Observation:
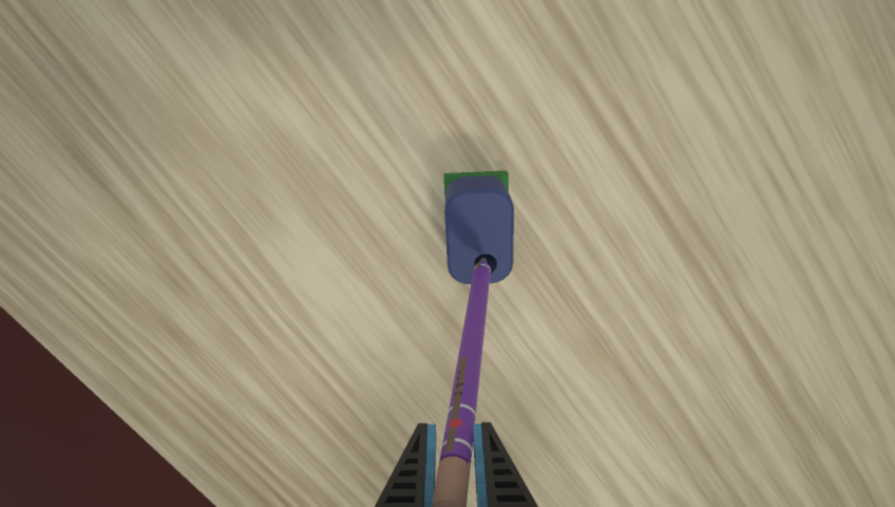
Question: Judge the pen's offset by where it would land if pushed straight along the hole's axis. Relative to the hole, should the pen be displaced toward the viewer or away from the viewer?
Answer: Away from the viewer

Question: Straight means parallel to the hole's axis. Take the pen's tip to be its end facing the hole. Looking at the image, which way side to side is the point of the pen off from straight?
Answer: Right

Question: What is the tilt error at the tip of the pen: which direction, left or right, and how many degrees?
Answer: Right, 7°

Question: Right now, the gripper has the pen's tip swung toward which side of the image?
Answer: Right
